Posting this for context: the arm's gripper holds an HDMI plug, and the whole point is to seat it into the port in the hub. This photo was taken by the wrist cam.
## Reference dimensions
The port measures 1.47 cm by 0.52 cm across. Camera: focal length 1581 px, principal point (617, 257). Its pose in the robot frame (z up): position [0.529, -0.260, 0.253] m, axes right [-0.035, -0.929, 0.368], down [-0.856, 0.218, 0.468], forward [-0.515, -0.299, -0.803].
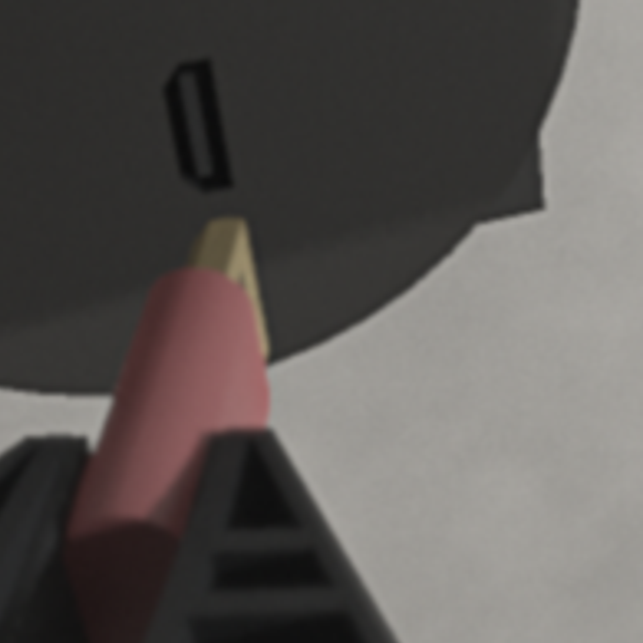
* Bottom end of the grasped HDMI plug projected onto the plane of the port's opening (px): (183, 153)
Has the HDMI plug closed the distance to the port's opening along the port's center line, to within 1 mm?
No
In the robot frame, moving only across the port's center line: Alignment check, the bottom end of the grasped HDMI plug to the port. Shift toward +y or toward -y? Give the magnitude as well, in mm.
-y, 1.8 mm
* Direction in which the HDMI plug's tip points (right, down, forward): [-0.03, -0.57, 0.82]
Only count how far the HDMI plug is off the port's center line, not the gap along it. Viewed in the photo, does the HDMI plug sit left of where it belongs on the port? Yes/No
Yes
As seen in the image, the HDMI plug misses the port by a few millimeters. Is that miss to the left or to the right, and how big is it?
To the left, 2.1 mm
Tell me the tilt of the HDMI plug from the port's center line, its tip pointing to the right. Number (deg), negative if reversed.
20
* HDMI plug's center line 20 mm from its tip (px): (186, 439)
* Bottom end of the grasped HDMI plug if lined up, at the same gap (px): (246, 257)
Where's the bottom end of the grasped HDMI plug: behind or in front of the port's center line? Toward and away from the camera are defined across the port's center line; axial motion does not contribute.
Behind
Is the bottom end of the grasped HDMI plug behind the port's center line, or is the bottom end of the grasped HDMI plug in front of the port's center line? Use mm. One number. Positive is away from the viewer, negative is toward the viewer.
2.1
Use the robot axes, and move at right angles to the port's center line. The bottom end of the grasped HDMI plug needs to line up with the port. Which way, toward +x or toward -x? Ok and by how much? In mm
+x, 2.4 mm
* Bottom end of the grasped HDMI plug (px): (230, 285)
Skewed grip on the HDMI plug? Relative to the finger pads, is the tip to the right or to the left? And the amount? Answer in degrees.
0°
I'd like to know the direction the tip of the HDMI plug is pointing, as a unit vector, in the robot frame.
[0.07, -0.34, -0.94]
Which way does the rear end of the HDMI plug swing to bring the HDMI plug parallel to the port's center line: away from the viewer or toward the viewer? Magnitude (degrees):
Toward, 1°
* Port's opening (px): (197, 129)
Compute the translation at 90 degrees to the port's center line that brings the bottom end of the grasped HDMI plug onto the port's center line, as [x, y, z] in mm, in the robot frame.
[2.4, -1.8, 0.0]
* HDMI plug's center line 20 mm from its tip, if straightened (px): (274, 411)
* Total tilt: 20°
